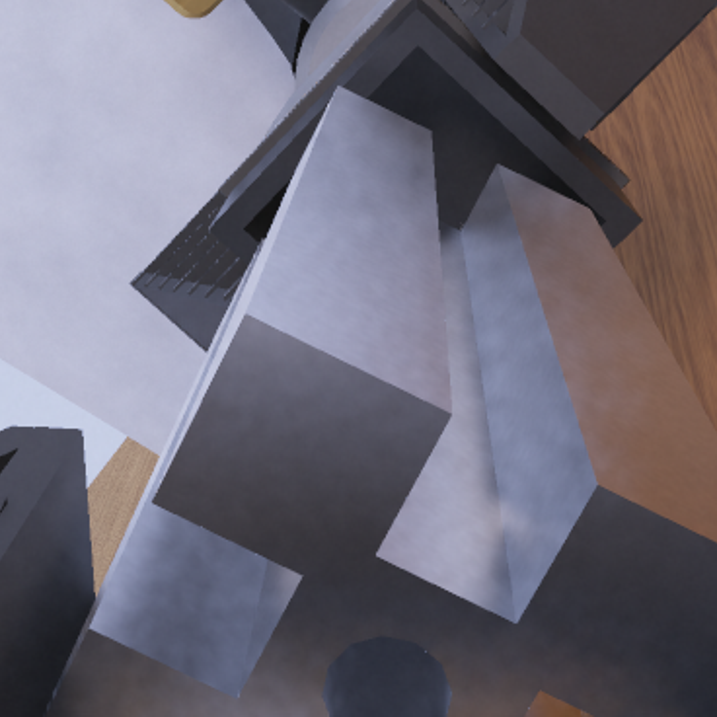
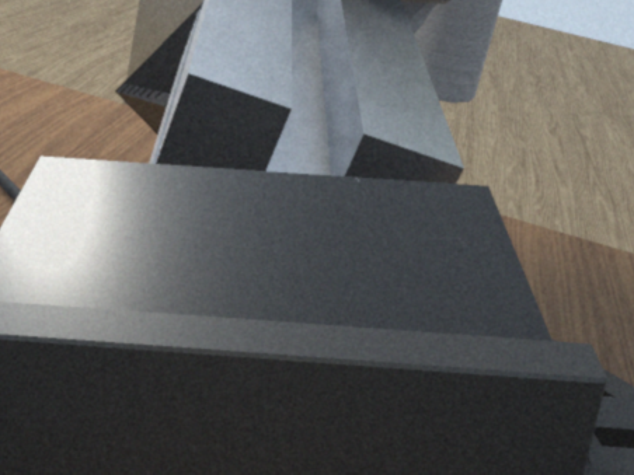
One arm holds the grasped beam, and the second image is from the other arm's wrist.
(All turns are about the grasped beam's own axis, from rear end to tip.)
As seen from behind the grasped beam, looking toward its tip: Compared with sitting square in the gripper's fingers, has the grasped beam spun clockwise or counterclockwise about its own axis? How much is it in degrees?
Clockwise, 24 degrees
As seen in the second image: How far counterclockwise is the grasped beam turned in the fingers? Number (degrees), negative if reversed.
24
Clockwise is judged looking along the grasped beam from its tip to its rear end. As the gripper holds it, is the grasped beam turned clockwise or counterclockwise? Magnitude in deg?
Counterclockwise, 24 degrees
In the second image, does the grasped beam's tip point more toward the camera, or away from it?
Toward
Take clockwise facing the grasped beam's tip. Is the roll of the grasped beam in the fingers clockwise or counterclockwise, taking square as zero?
Counterclockwise
